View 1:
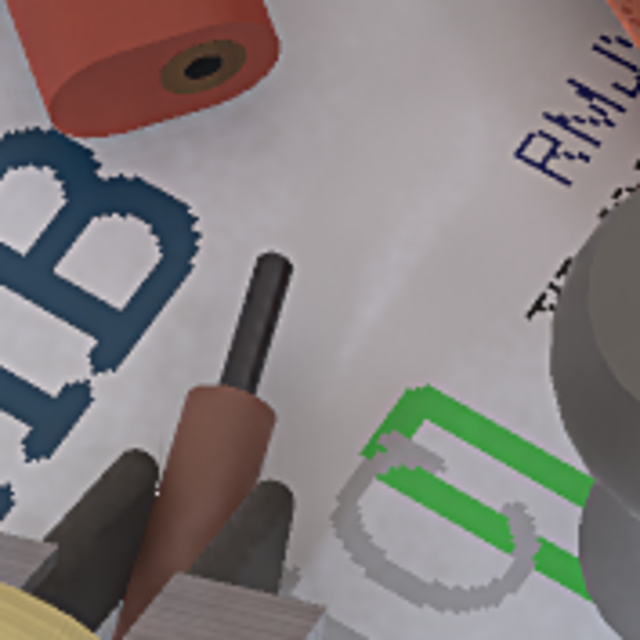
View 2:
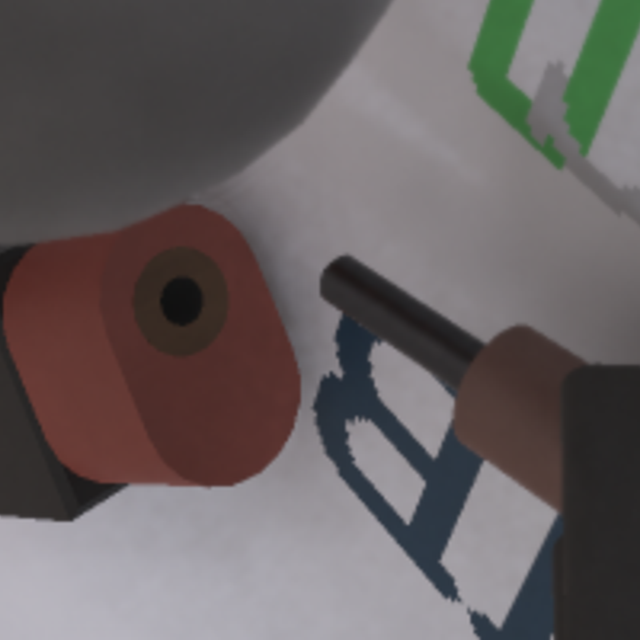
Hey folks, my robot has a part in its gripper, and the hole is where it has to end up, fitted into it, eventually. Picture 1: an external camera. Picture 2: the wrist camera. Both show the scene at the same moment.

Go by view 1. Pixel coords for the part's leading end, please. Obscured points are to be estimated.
(276, 259)
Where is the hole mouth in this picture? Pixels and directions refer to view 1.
(203, 66)
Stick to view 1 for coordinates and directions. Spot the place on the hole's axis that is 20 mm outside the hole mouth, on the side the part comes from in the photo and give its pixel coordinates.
(264, 223)
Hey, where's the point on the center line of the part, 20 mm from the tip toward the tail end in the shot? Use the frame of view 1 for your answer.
(226, 424)
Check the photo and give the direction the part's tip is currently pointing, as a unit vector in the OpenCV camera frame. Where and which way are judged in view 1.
[0.23, -0.88, 0.43]
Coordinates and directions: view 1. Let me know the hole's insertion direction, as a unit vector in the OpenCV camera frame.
[-0.35, -0.85, 0.39]
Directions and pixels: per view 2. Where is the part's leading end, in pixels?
(333, 274)
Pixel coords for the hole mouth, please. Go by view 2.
(181, 301)
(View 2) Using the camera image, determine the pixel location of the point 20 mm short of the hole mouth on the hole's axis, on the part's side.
(297, 284)
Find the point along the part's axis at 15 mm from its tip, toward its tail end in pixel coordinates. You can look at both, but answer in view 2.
(468, 365)
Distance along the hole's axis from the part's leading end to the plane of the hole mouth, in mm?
24 mm
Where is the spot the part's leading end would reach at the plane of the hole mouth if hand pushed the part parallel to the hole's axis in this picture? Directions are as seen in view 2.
(191, 295)
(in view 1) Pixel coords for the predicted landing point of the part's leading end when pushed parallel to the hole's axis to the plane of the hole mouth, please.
(203, 72)
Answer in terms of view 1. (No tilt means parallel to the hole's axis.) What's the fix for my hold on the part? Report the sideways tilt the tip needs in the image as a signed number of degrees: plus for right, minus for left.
-33°
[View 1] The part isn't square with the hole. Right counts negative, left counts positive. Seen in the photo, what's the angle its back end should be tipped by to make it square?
-33°
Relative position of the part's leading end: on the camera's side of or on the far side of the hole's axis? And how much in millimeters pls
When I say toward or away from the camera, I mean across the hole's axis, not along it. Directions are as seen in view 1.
1 mm to the far side
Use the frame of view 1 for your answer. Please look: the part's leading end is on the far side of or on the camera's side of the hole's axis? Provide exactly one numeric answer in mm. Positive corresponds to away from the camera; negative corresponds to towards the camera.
+1
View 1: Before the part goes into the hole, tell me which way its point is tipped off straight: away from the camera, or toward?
Away
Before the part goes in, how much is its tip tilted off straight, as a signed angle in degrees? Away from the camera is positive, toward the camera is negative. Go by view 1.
+6°
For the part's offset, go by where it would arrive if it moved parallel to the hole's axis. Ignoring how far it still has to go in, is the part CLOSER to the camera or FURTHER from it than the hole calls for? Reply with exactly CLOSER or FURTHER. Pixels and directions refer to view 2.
FURTHER
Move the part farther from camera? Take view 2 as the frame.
No
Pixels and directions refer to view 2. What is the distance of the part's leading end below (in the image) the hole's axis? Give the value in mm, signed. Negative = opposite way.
0
